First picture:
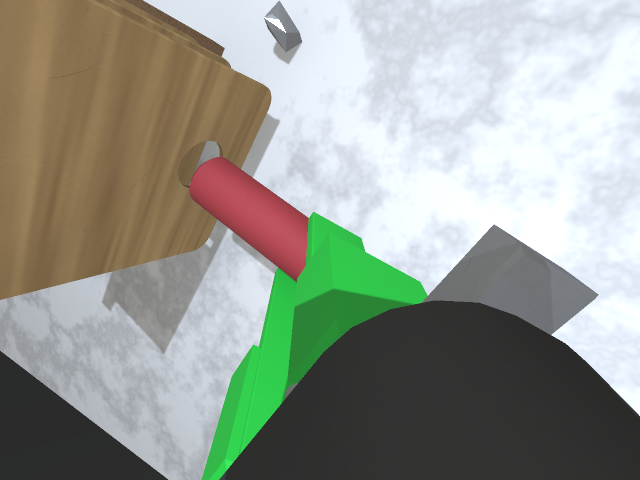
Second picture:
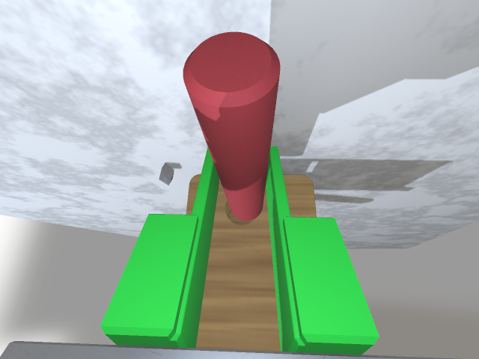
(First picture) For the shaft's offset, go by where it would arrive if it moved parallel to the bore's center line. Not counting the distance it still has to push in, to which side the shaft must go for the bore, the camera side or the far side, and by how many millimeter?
To the camera side, 2.8 mm.

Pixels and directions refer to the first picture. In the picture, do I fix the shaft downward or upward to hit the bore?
Fix it upward in the picture.

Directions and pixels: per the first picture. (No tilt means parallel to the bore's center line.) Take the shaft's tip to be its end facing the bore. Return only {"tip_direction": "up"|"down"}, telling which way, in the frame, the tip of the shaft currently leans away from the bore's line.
{"tip_direction": "down"}

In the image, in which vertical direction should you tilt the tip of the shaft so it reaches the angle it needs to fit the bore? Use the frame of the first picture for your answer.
Up
